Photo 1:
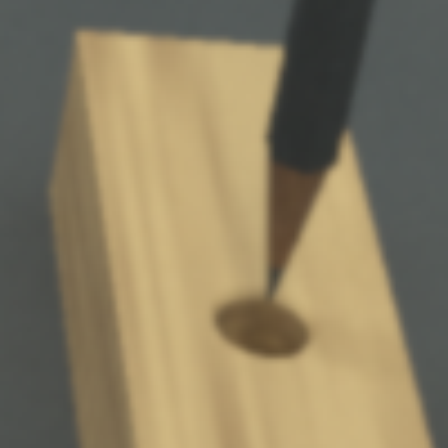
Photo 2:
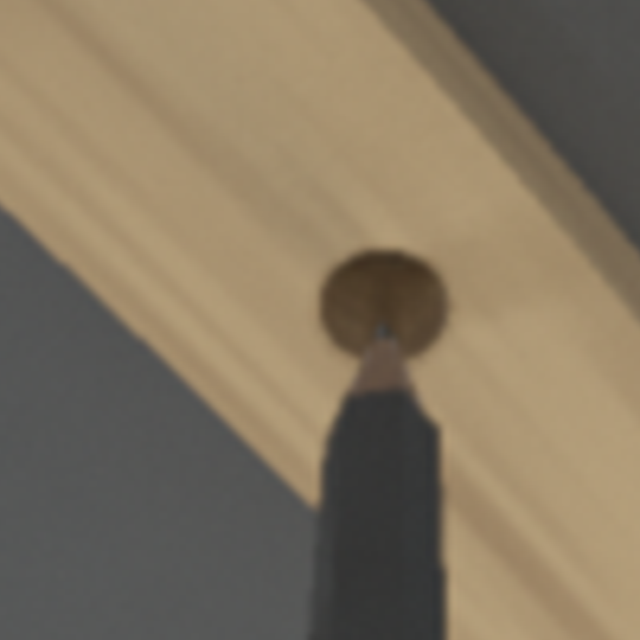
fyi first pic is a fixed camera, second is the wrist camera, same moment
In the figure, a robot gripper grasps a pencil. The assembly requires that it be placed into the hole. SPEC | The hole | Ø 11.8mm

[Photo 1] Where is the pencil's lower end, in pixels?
(269, 297)

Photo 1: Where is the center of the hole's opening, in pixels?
(263, 322)

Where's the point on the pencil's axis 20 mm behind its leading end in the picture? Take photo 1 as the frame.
(297, 165)

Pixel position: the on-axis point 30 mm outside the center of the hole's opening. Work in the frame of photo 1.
(306, 125)

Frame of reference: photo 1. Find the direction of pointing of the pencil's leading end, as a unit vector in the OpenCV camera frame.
[-0.09, 0.87, 0.48]

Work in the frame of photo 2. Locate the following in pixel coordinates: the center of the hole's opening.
(384, 310)

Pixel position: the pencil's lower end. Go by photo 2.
(383, 327)

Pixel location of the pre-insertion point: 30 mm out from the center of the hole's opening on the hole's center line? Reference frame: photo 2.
(381, 458)

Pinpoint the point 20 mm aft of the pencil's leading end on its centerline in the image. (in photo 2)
(381, 424)

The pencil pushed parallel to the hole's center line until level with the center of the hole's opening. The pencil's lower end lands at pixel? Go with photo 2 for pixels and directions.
(384, 310)

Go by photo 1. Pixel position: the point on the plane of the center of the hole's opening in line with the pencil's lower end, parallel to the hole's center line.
(263, 322)

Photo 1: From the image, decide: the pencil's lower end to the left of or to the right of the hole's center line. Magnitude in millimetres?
0 mm
